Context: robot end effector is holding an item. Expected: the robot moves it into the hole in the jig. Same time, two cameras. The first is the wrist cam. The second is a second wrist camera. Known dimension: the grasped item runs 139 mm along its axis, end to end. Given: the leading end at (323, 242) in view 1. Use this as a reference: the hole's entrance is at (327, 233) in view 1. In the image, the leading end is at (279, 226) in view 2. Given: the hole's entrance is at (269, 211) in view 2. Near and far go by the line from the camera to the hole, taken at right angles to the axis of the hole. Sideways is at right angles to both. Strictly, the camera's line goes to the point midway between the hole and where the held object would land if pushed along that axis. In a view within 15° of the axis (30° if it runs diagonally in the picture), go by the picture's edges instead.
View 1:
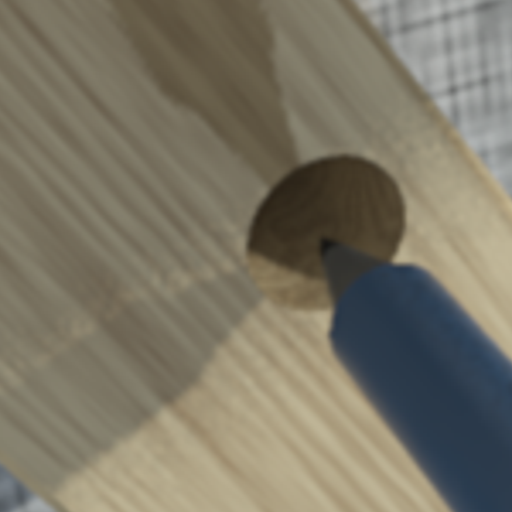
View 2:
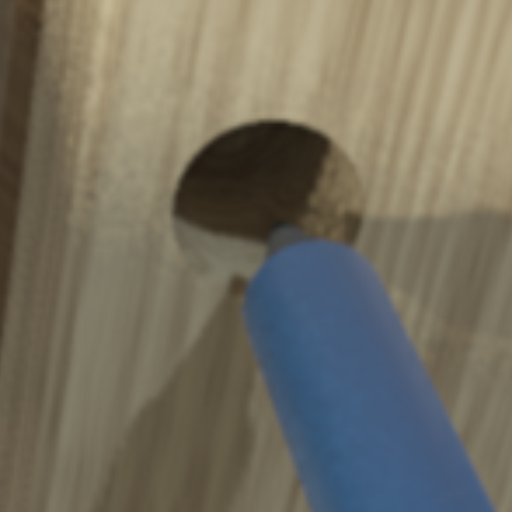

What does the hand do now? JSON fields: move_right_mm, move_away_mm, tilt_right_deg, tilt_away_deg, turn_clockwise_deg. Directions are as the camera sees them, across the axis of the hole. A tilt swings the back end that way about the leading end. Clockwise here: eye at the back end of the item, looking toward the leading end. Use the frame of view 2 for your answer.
{"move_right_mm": -0.4, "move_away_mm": -1.2, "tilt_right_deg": 0, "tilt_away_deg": 0, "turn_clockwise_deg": 0}
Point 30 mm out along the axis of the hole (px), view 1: (436, 364)
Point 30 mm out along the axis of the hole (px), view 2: (325, 345)
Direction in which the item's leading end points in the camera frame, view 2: [-0.30, -0.55, 0.78]
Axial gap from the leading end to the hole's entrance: 1.8 mm
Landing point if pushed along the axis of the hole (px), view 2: (276, 219)
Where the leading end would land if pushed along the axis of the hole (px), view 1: (317, 235)
